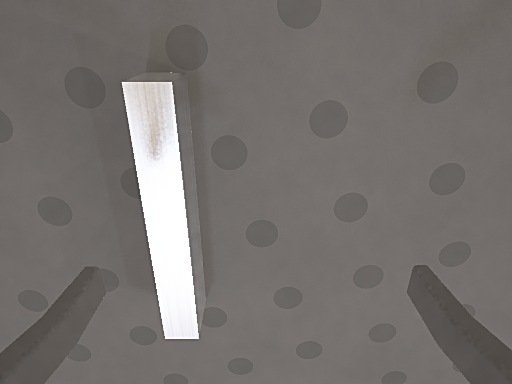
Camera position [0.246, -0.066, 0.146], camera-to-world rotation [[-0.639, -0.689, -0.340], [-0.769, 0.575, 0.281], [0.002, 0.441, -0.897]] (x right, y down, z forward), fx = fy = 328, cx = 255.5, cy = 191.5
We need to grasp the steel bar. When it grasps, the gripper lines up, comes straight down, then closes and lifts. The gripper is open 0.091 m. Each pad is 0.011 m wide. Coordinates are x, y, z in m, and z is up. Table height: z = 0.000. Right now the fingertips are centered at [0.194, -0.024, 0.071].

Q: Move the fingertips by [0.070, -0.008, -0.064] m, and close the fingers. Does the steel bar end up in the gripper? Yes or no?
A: No

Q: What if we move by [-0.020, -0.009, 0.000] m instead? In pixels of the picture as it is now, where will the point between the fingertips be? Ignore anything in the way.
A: [320, 305]

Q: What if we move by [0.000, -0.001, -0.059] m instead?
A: [257, 191]
